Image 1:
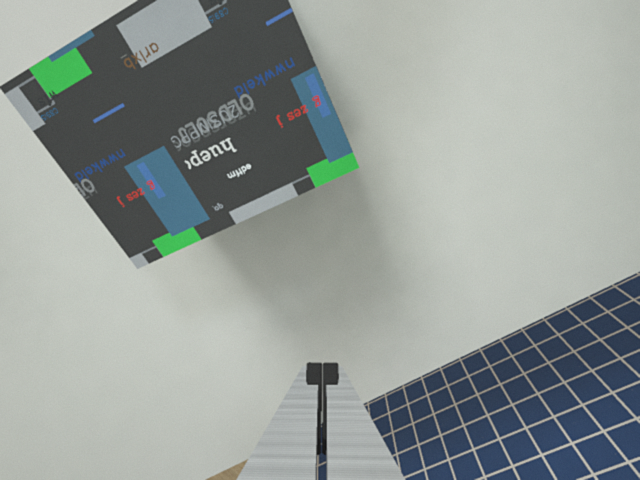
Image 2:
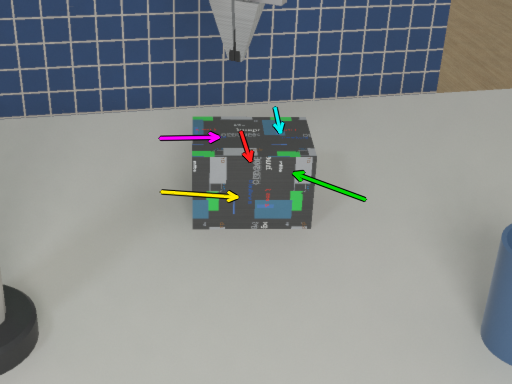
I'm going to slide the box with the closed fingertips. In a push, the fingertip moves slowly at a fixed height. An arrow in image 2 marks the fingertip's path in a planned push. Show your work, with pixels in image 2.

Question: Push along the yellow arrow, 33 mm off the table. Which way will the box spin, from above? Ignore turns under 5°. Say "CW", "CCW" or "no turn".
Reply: Center of mass: (250, 171)
Path: (162, 191) to (236, 197)
Looking along the push, its line passes 43 mm right of the center of mass.
Pushing on the right turns it counterclockwise.
Answer: CCW
